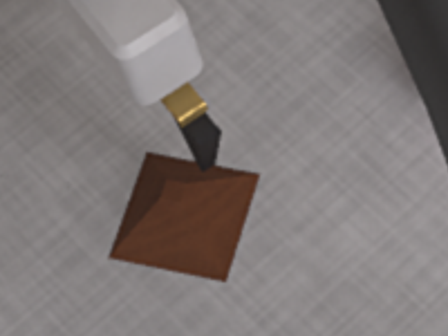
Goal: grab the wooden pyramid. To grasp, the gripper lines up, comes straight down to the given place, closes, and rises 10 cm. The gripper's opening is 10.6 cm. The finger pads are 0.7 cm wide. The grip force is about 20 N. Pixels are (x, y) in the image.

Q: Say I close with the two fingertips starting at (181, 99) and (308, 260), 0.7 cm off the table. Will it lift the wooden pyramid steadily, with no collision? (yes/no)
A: no
